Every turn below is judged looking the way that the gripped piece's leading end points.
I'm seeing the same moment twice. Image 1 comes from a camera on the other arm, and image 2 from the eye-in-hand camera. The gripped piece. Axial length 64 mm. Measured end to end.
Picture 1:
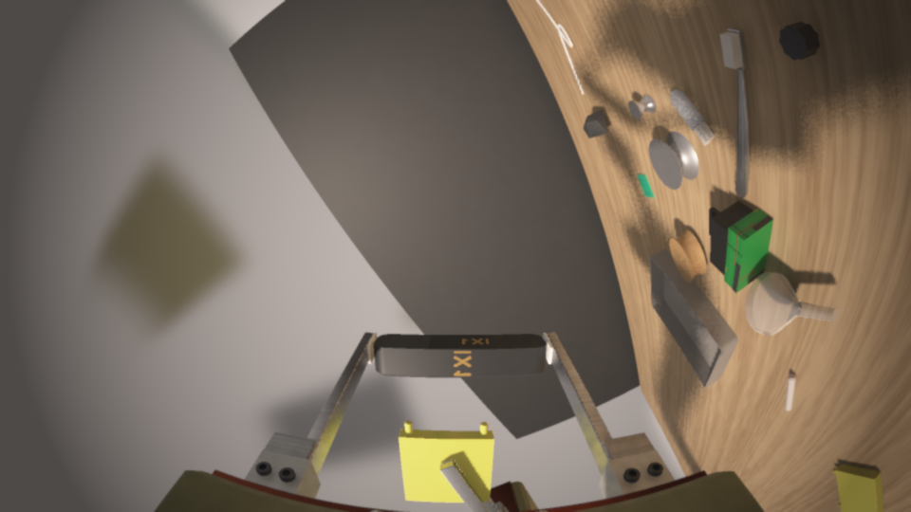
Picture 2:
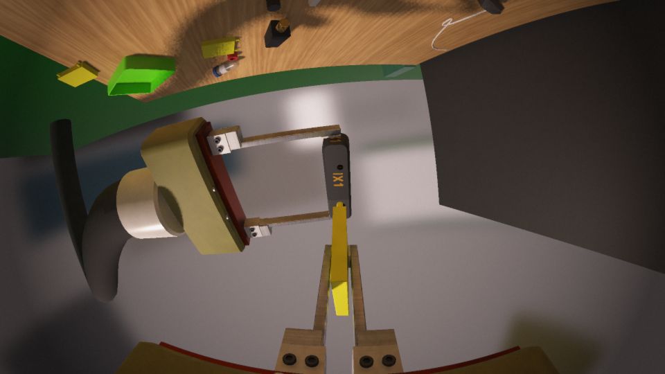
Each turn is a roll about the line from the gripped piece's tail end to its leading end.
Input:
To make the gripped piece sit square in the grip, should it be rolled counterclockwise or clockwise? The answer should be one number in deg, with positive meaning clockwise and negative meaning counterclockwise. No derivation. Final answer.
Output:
2.8
